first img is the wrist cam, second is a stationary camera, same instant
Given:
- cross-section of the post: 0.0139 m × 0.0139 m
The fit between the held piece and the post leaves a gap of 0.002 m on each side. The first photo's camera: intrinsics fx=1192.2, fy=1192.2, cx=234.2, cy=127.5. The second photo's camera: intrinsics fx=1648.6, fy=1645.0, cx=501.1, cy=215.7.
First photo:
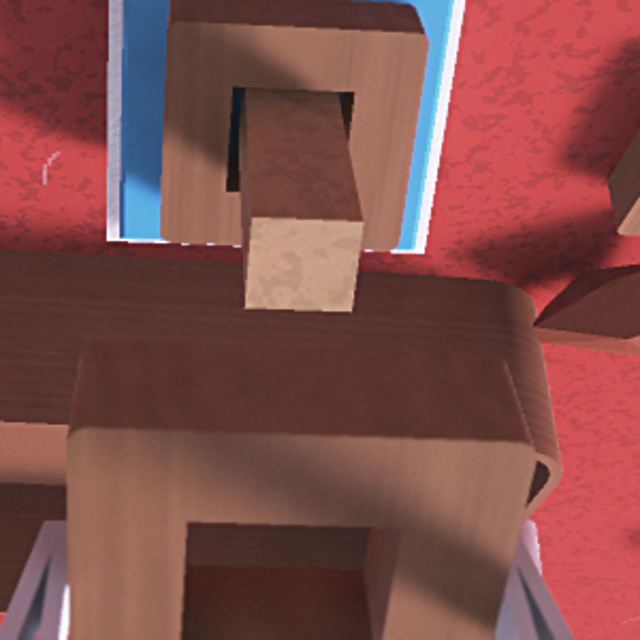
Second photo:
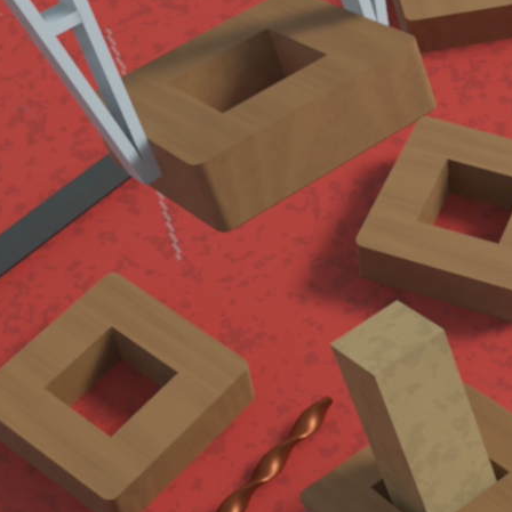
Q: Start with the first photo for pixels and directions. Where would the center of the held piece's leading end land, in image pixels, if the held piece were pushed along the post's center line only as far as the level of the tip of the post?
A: [263, 252]

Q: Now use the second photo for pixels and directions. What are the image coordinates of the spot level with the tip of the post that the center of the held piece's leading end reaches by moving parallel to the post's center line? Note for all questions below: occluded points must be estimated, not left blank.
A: [354, 349]

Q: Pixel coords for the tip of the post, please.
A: [386, 336]

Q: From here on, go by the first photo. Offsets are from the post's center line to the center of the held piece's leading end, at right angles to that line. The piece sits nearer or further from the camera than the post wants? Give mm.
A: Nearer, 2.6 mm.

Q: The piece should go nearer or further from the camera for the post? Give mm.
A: Further, 2.6 mm.

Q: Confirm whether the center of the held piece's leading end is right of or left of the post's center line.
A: left

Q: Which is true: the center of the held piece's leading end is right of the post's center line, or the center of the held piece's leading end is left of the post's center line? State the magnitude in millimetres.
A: left, 4.8 mm

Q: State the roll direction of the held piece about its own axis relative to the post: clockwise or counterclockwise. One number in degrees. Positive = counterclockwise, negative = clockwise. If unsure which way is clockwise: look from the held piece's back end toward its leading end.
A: 0

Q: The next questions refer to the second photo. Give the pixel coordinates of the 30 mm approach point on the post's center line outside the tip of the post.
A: [329, 184]

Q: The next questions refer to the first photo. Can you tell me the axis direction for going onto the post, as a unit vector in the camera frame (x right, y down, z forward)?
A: [-0.02, -0.48, 0.88]

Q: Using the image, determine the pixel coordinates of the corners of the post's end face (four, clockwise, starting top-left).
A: [251, 217], [363, 221], [351, 312], [244, 307]

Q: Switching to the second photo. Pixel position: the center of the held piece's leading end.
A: [271, 134]

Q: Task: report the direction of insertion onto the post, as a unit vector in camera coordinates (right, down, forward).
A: [0.25, 0.82, 0.52]

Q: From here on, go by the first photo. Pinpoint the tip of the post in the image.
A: [303, 265]

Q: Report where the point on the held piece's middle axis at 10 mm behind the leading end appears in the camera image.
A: [285, 586]

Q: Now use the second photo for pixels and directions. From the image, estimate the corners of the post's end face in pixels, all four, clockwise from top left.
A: [329, 344], [397, 300], [443, 329], [374, 375]

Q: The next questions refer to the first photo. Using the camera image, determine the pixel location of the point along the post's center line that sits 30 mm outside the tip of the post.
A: [322, 432]

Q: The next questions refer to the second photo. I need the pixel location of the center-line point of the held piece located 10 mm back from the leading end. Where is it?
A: [249, 76]

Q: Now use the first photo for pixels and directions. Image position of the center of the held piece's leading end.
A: [279, 500]
